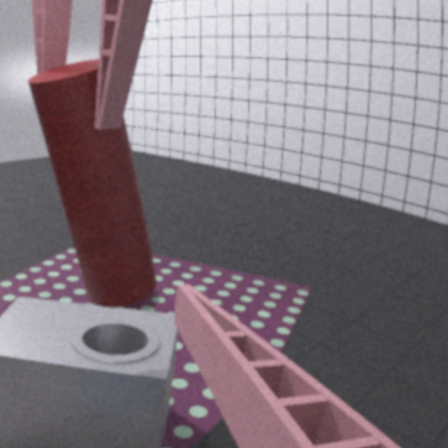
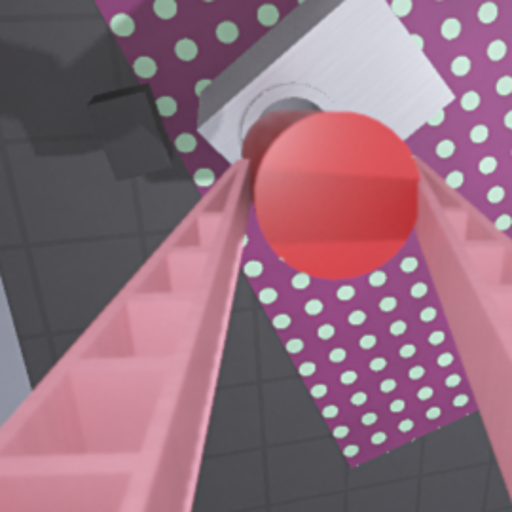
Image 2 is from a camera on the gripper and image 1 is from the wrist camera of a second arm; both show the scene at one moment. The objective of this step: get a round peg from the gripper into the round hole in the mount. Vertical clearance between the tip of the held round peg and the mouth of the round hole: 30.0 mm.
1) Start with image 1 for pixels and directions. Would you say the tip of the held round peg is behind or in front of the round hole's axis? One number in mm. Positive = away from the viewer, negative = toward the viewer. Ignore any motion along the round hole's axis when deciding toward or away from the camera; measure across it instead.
-7.5
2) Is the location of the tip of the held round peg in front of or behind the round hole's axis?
in front
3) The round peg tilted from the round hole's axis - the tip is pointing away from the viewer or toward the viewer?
away
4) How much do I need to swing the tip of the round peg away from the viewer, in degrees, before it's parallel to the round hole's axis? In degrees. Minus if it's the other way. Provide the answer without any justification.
-11
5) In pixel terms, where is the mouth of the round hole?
[115, 338]
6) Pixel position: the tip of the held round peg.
[121, 286]
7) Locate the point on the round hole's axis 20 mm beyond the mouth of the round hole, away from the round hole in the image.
[116, 299]
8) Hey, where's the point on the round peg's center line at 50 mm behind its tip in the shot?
[97, 180]
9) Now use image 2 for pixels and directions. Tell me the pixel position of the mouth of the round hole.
[292, 133]
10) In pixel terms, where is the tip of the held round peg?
[285, 153]
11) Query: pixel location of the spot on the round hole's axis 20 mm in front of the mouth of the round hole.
[300, 151]
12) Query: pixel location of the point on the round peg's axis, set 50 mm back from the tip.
[305, 168]
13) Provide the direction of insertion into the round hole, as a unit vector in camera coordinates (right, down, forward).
[-0.19, -0.36, 0.91]
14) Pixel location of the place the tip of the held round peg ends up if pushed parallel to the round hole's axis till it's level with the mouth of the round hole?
[275, 126]
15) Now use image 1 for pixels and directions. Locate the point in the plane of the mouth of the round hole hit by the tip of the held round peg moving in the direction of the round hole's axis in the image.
[119, 346]
